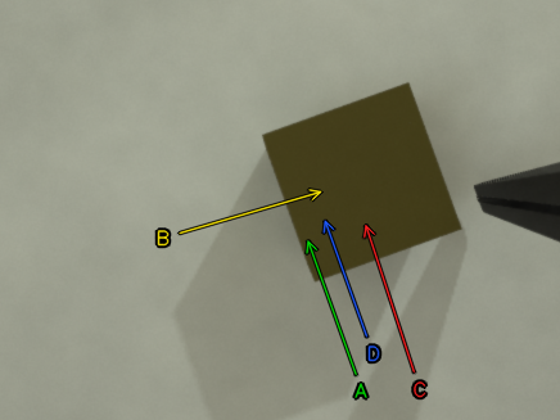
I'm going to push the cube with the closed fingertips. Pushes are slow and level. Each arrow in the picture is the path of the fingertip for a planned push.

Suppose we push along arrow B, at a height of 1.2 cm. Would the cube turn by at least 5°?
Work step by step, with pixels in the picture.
The push goes from (179, 233) to (320, 192).
In the picture, it goes mostly right.
The center of mass is at (351, 184). Projected to the push's height, it's at (347, 185).
The push's line passes through the center of mass.
Pushing right, through the center of mass, slides it with almost no turn.
Answer: No
